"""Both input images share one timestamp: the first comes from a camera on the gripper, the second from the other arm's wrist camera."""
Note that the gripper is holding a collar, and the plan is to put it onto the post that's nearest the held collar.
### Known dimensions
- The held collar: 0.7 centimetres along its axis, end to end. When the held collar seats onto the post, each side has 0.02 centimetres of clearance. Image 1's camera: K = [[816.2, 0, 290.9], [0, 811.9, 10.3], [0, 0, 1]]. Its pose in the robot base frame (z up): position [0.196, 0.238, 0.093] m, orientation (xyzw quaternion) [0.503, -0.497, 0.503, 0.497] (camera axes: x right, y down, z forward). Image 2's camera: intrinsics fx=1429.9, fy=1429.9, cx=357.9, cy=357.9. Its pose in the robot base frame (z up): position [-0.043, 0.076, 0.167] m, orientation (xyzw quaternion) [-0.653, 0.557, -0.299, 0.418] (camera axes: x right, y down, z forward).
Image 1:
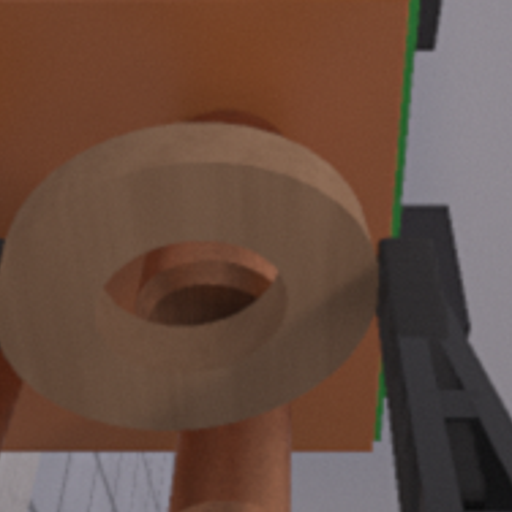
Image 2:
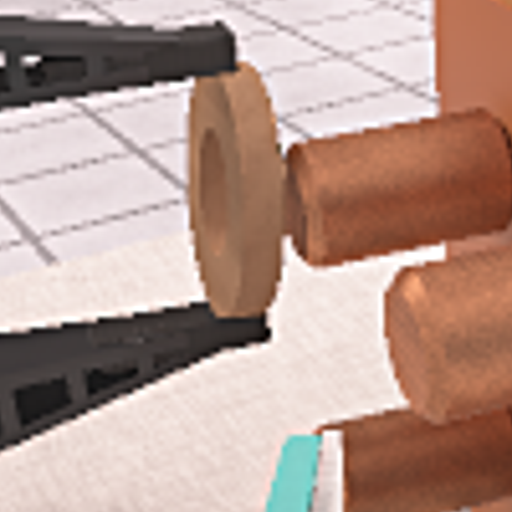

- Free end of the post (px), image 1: (211, 328)
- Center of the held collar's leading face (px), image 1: (191, 265)
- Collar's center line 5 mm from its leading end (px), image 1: (192, 299)
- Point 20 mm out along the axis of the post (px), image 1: (195, 485)
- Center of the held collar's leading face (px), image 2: (251, 190)
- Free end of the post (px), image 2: (292, 208)
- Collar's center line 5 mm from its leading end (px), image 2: (222, 191)
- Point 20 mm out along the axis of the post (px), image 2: (166, 233)
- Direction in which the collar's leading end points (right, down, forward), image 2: [0.95, -0.09, 0.31]
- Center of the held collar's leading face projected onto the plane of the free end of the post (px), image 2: (269, 186)
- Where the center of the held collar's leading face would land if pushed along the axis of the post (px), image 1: (193, 245)
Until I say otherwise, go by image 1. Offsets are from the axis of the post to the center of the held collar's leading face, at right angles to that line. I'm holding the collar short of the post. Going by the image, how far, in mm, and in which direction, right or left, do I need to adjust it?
3.4 mm, right
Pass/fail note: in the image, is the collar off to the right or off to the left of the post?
Off to the left
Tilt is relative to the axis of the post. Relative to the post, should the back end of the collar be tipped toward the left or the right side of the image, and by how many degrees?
Toward the left side, 8.0 degrees
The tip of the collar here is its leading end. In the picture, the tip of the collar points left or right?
left
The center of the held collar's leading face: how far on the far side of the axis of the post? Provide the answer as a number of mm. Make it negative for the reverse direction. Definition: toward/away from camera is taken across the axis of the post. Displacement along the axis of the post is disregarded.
-14.2
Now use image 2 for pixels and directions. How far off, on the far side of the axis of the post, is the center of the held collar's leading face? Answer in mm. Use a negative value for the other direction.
+14.0
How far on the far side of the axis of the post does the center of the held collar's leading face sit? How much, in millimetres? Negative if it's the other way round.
+14.0
